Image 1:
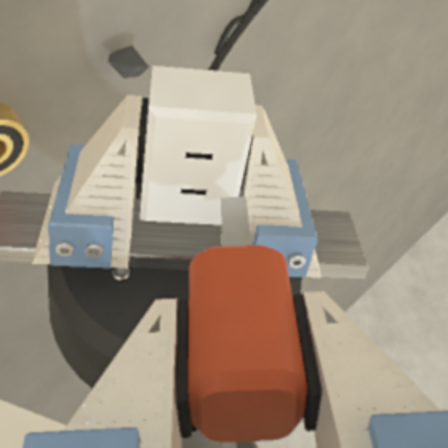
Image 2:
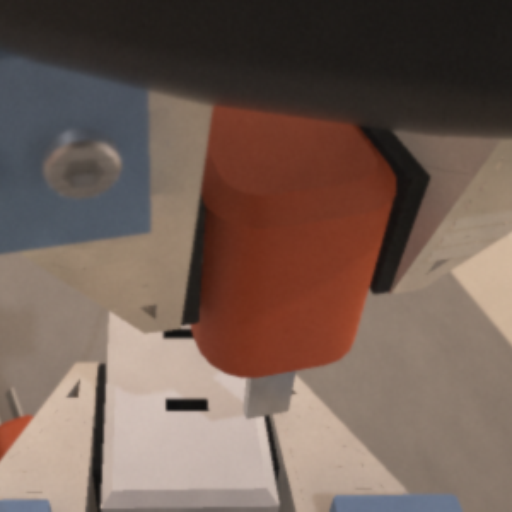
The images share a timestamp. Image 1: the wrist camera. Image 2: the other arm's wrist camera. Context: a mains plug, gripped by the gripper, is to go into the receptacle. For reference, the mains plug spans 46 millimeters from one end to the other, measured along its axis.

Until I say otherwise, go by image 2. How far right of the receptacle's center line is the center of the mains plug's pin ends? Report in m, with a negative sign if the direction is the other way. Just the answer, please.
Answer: 0.0107
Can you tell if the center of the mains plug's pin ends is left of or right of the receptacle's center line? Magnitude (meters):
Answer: right, 0.0107 m
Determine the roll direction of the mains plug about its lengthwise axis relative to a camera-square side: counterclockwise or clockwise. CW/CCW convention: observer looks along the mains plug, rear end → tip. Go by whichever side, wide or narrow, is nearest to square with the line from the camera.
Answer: counterclockwise
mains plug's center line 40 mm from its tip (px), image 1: [245, 381]
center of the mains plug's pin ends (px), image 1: [233, 216]
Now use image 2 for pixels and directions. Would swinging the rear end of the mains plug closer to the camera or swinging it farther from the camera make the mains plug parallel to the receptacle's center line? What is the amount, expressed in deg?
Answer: closer, 1°
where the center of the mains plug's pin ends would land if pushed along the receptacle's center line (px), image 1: [231, 191]
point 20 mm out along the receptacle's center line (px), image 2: [186, 294]
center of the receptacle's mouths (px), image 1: [196, 174]
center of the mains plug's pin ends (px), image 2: [251, 371]
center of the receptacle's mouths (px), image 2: [184, 367]
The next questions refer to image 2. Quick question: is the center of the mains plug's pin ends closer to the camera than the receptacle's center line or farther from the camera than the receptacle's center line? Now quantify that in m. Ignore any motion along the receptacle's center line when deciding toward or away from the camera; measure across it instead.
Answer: closer, 0.0034 m
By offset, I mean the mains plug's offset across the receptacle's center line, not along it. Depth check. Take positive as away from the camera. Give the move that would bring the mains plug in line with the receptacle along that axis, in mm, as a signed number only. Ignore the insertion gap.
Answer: +3.4
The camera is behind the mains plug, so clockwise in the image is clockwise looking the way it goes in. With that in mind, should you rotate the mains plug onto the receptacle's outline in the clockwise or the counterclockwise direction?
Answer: Rotate it in the clockwise direction.
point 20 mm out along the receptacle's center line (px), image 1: [197, 239]
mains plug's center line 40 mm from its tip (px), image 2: [273, 174]
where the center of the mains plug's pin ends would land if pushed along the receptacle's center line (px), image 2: [247, 398]
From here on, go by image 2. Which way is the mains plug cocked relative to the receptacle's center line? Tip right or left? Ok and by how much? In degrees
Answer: right, 1°
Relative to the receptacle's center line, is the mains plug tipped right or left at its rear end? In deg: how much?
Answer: left, 1°
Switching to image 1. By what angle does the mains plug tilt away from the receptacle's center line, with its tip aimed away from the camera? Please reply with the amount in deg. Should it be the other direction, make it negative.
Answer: 1
